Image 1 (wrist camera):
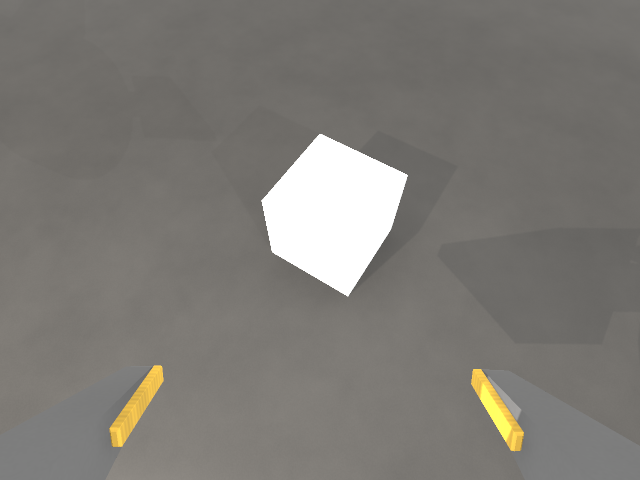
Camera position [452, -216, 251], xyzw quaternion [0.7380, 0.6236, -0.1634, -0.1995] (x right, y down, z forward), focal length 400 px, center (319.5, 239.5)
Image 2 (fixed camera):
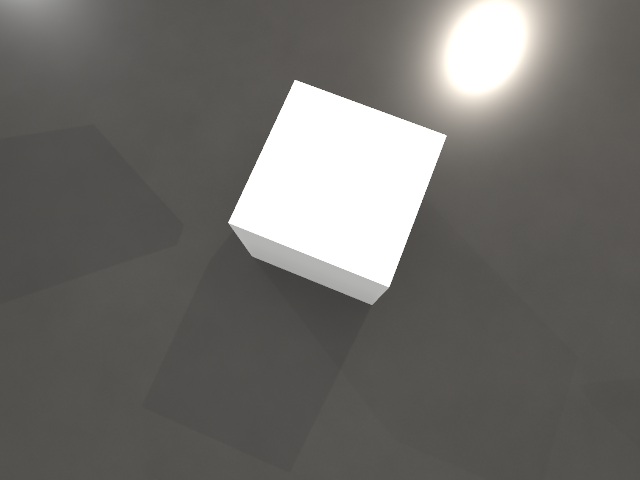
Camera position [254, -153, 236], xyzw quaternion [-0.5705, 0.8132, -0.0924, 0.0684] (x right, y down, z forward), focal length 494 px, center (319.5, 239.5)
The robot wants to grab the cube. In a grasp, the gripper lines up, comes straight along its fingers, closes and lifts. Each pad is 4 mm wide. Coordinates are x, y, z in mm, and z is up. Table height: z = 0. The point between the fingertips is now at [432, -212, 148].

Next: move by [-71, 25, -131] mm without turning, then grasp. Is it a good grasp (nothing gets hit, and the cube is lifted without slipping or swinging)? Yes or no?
No

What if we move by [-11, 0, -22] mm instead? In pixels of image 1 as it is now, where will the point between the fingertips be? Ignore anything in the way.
[312, 352]

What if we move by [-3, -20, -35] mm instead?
[254, 396]

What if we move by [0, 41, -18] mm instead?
[455, 362]

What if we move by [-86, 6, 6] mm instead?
[294, 110]
